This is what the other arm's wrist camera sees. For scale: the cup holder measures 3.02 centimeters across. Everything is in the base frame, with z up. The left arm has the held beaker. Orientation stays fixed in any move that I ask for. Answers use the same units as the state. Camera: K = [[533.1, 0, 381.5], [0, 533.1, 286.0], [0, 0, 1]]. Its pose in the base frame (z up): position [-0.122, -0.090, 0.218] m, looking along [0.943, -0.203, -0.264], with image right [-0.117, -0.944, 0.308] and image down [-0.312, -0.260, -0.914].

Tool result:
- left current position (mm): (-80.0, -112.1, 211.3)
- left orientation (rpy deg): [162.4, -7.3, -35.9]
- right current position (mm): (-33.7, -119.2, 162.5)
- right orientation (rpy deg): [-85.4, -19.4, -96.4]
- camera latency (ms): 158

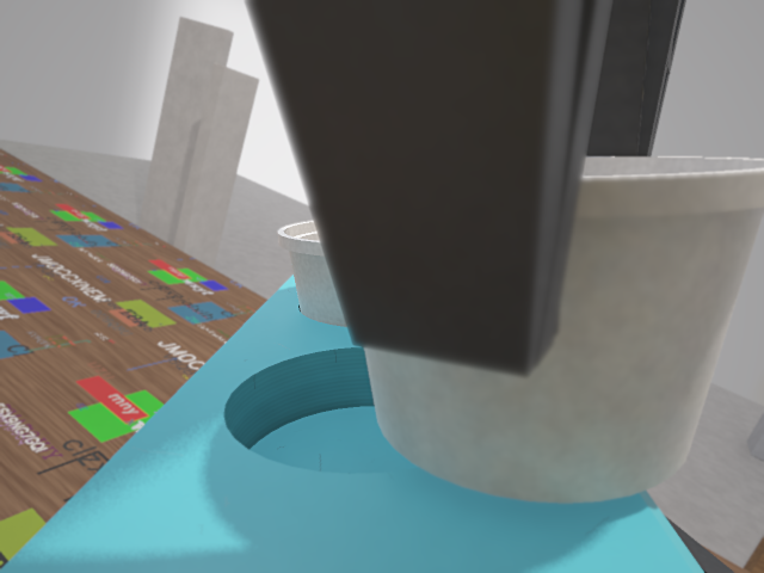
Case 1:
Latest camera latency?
158 ms
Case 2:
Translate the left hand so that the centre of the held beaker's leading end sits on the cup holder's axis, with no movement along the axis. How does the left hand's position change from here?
(9.9, 12.9, -5.2)
